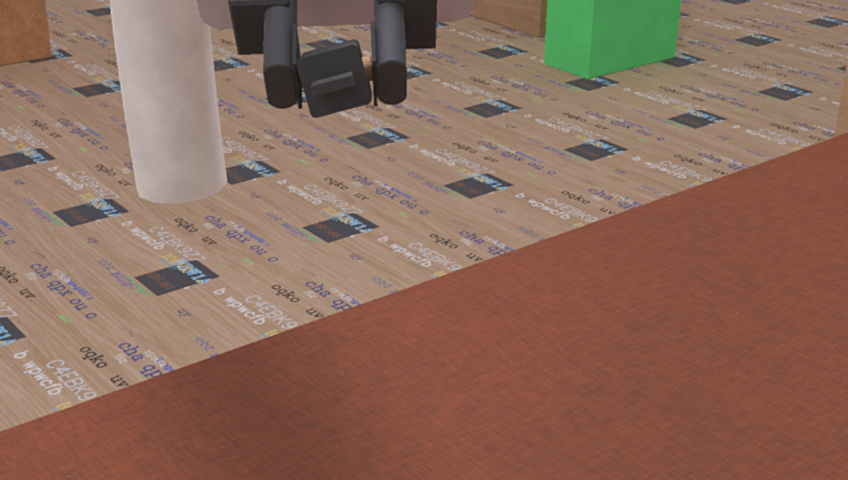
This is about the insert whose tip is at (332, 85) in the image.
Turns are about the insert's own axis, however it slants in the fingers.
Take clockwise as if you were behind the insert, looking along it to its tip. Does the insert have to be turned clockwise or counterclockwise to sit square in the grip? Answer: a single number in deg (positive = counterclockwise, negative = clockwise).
13

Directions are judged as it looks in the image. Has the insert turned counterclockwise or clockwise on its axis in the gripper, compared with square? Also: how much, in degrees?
Counterclockwise, 13°

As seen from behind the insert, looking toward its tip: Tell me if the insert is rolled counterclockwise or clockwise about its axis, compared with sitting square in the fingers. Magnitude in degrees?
Clockwise, 13°

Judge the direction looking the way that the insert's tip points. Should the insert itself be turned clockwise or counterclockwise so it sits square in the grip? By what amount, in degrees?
Counterclockwise, 13°
